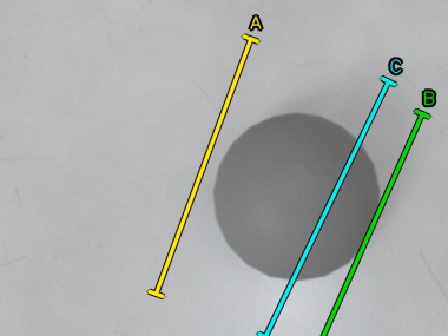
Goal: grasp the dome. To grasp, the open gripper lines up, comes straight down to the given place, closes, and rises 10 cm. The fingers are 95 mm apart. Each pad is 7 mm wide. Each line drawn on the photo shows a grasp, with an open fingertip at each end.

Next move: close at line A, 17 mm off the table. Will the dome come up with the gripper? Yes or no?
No
